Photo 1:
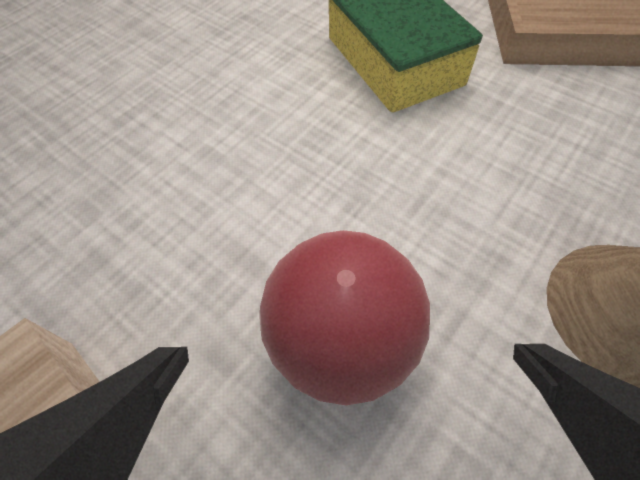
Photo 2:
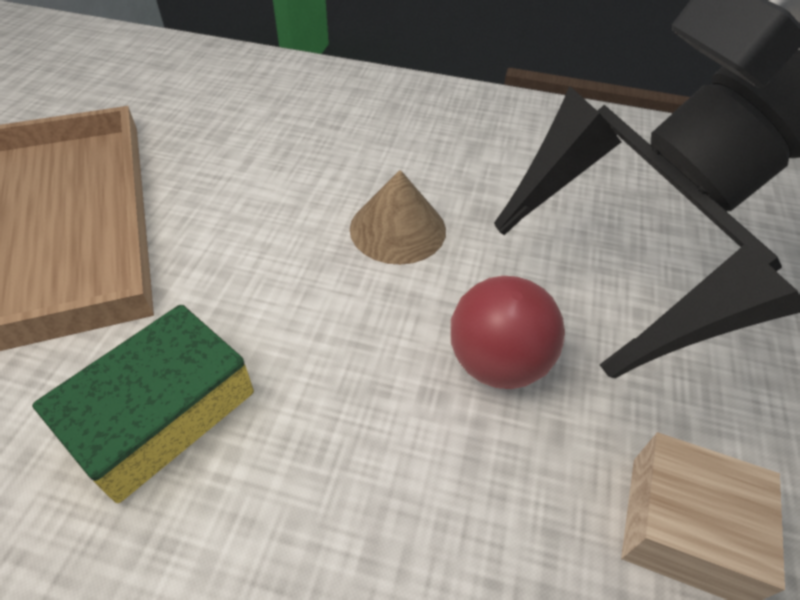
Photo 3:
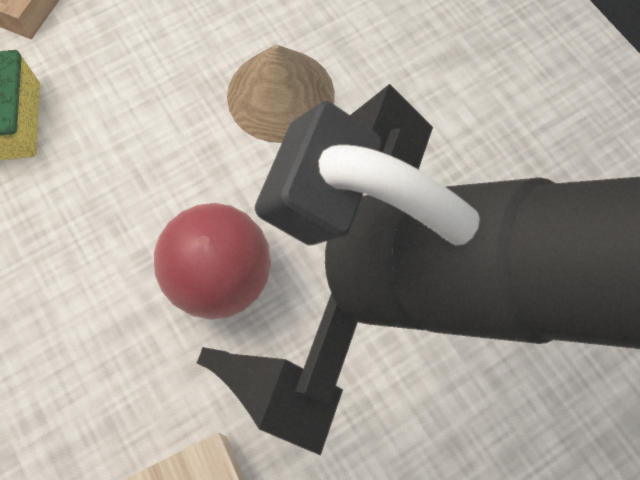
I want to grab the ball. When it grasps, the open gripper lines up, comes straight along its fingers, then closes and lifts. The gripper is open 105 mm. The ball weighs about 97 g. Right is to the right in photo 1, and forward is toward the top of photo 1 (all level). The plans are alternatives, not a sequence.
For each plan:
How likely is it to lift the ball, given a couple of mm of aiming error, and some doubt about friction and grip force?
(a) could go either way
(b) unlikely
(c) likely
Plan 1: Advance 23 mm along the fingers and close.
c
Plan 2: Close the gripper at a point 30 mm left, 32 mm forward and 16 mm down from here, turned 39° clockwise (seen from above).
b
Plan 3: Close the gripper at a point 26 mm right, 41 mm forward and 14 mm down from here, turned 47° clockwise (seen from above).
b
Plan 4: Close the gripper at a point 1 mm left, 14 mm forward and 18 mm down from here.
c
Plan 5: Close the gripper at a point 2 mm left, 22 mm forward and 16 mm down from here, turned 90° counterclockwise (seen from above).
c
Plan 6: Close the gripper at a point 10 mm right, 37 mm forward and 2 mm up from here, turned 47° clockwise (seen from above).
b
